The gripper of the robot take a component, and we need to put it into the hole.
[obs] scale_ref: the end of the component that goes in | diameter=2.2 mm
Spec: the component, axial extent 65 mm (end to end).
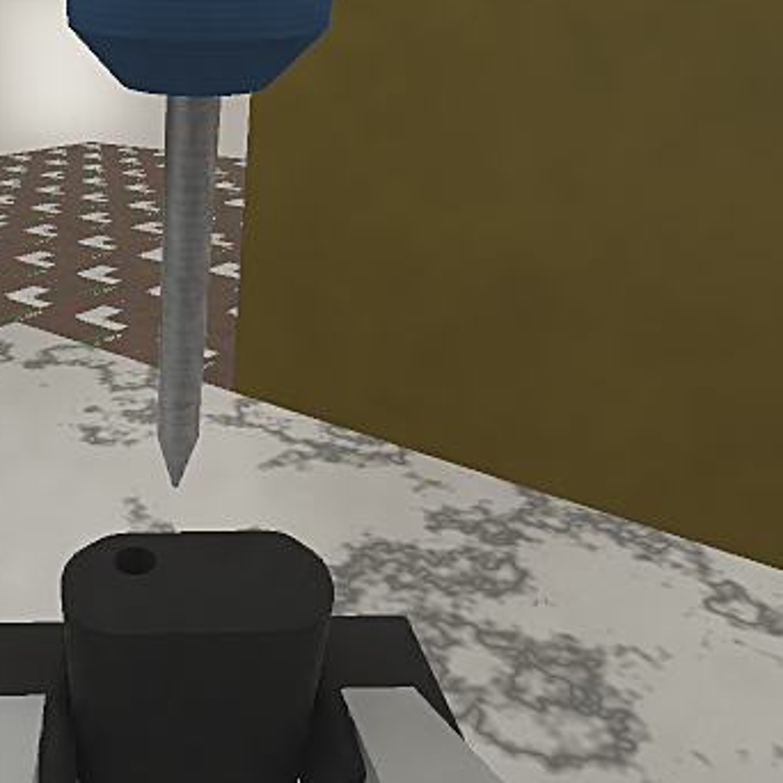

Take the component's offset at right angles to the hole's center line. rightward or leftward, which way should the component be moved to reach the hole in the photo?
leftward

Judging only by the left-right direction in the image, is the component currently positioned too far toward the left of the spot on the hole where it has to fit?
No

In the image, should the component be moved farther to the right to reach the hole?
No

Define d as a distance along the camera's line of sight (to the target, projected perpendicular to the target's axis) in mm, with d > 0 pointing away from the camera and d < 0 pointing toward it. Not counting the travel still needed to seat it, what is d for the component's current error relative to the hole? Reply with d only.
-7.3
